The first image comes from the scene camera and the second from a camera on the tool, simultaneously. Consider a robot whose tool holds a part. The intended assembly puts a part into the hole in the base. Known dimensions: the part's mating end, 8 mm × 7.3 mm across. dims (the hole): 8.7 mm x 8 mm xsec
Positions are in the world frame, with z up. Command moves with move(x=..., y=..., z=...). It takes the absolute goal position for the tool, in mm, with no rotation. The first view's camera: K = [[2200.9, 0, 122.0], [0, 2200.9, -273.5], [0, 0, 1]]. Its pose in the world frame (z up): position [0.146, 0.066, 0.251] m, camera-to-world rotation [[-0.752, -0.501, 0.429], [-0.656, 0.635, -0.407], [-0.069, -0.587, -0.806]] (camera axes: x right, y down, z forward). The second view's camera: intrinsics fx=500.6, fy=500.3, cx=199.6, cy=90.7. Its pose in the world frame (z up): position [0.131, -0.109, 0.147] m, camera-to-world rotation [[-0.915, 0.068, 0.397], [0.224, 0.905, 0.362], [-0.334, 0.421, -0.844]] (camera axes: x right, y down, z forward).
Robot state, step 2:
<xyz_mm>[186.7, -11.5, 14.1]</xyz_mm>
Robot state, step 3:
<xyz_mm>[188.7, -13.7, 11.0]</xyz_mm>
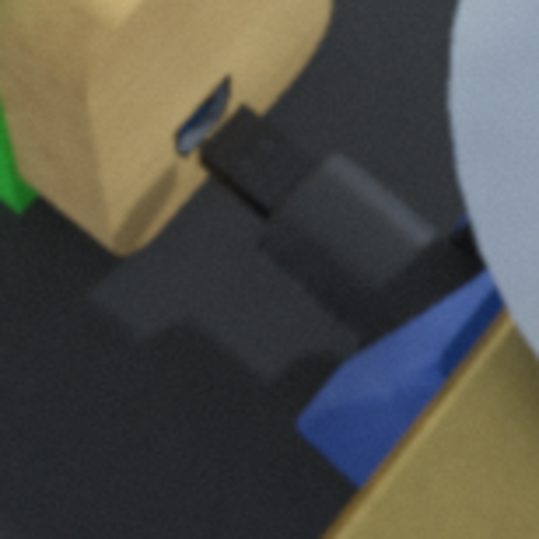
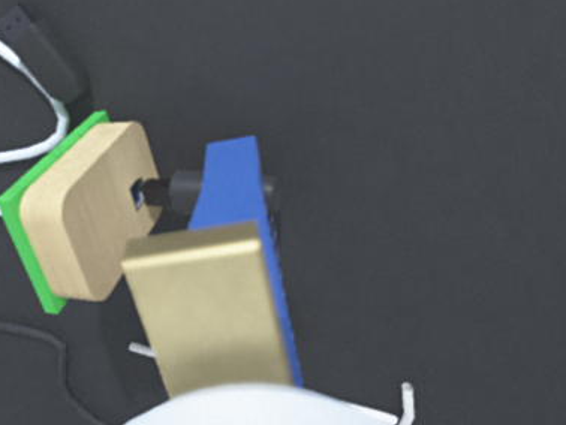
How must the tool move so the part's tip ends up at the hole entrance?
move(x=191.2, y=-13.7, z=12.5)

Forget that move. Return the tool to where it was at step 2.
move(x=186.7, y=-11.5, z=14.1)
